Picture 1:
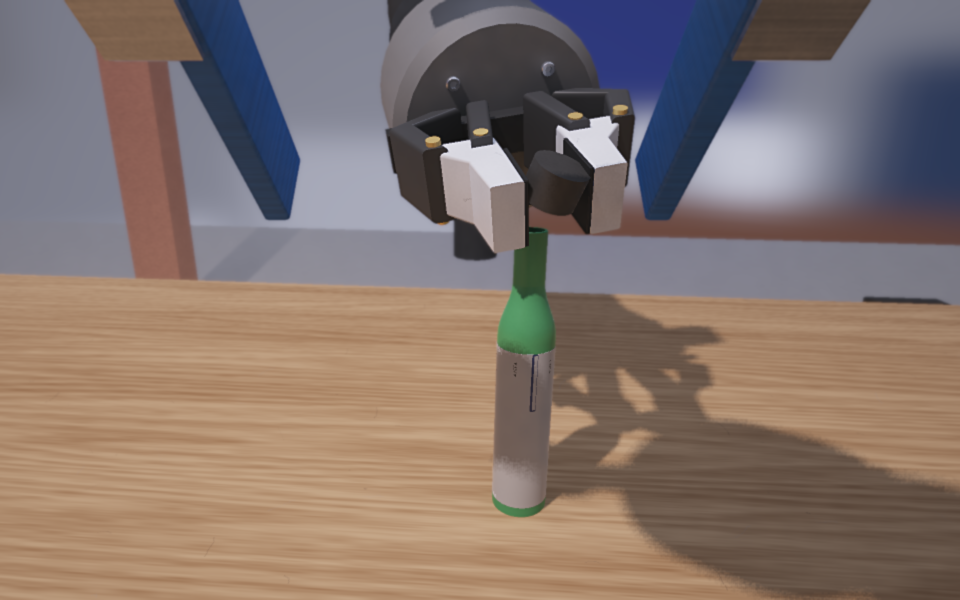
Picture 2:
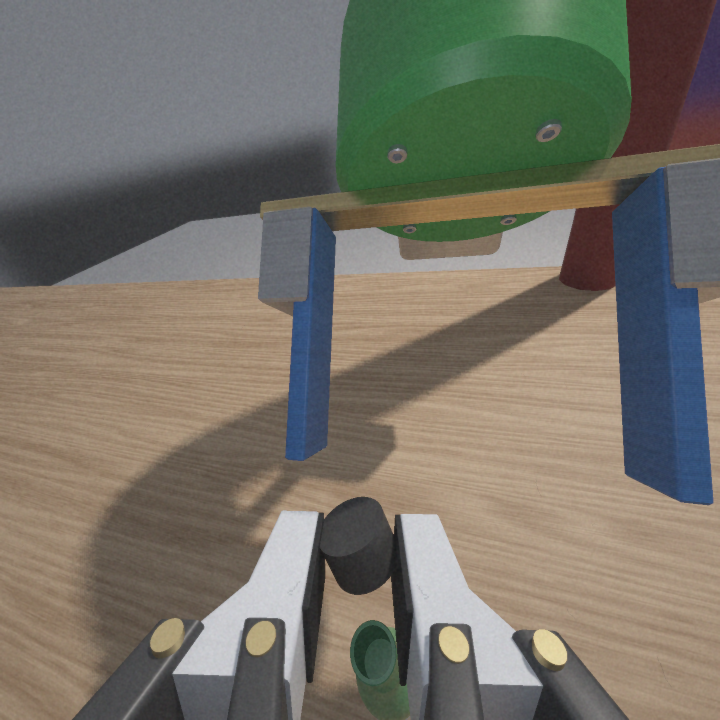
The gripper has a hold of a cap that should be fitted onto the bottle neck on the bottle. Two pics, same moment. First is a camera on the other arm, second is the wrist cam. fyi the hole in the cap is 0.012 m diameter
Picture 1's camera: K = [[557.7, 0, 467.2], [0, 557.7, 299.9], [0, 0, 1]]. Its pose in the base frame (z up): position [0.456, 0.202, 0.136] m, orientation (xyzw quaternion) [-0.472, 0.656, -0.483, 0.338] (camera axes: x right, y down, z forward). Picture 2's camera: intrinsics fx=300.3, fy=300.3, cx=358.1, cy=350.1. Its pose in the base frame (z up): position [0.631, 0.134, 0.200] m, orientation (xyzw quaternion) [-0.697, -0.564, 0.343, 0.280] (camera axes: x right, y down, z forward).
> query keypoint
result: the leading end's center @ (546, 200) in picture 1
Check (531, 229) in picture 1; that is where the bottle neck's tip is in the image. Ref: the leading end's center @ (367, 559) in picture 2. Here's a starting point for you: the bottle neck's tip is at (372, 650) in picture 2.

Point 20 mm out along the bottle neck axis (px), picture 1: (534, 166)
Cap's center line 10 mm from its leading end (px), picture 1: (560, 169)
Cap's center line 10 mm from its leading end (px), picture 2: (352, 527)
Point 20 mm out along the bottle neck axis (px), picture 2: (358, 633)
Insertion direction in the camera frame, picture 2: [0.16, 0.78, 0.61]
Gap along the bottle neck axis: 11.4 mm
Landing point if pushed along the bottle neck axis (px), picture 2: (373, 574)
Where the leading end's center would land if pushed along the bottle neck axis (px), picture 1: (544, 238)
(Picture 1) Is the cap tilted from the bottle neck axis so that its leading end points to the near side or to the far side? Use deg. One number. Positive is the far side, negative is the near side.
+19
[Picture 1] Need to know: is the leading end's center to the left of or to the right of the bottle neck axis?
Right
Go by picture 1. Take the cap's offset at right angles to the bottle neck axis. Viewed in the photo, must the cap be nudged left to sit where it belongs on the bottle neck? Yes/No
Yes
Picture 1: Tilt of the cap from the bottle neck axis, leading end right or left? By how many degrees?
20° left
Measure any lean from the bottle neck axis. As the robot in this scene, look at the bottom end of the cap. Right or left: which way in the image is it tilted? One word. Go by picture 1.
left
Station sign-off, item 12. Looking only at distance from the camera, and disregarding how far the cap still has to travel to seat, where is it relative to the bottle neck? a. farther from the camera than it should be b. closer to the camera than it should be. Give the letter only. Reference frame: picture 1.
b
